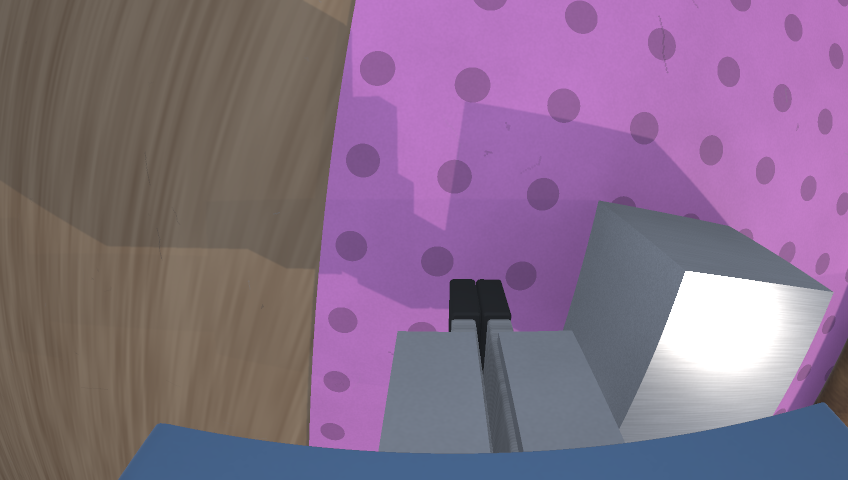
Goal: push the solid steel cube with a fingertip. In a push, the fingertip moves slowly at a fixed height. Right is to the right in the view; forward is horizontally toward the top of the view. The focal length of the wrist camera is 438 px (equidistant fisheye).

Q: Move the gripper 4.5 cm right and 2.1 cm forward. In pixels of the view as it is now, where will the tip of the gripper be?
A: (643, 245)

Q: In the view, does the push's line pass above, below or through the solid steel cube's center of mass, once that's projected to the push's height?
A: Above it

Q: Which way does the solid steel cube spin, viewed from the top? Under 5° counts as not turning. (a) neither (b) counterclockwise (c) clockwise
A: c
